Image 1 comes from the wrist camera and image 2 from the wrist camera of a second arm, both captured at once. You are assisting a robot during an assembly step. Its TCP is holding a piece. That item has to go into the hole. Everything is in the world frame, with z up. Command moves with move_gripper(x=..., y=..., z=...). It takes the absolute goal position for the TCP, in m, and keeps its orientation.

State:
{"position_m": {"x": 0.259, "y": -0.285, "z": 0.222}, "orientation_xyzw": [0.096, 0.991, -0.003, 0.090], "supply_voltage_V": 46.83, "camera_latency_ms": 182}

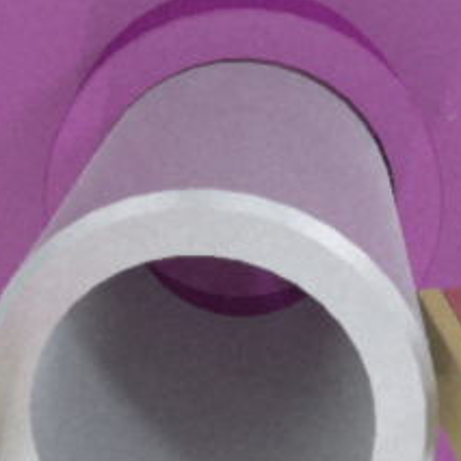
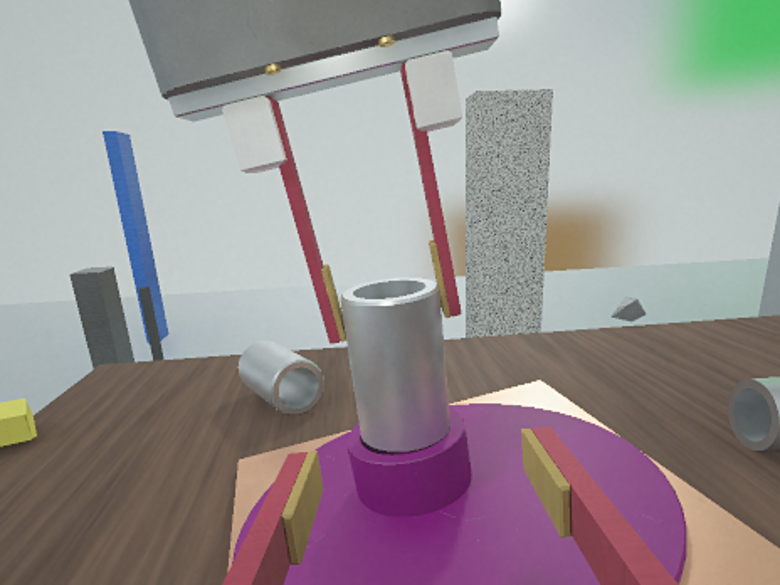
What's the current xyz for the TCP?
{"x": 0.259, "y": -0.285, "z": 0.222}
